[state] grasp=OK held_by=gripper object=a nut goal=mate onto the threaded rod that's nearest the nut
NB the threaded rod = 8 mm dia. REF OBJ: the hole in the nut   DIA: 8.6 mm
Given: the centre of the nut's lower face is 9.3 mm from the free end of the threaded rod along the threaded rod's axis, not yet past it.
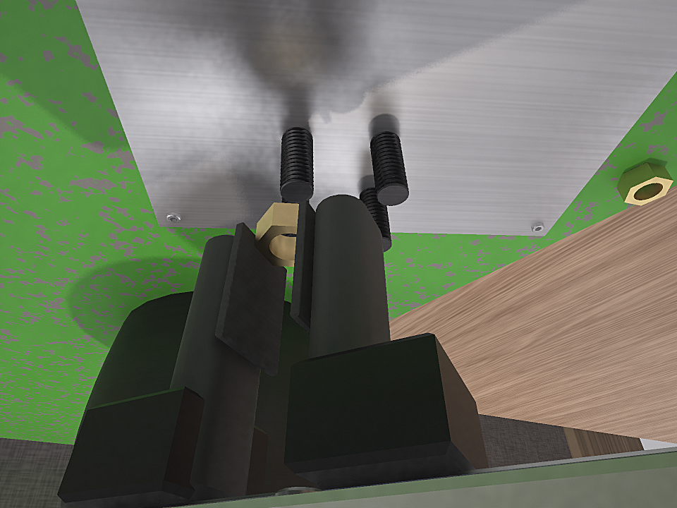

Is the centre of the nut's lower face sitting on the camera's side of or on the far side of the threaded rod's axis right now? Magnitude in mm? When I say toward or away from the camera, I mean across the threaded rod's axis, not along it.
Camera's side, 0.3 mm
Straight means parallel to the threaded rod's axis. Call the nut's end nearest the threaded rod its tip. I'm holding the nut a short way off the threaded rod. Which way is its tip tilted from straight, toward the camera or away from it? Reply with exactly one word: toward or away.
away
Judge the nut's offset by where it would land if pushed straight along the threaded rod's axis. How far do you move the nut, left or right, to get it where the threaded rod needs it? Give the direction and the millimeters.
1.1 mm right
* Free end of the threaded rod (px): [296, 192]
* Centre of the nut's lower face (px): [291, 223]
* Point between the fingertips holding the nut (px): [292, 238]
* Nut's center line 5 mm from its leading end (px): [290, 240]
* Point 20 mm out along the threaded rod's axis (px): [296, 265]
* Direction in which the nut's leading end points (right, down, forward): [-0.03, -0.76, 0.64]
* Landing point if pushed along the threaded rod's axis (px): [292, 191]
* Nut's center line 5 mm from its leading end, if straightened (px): [291, 242]
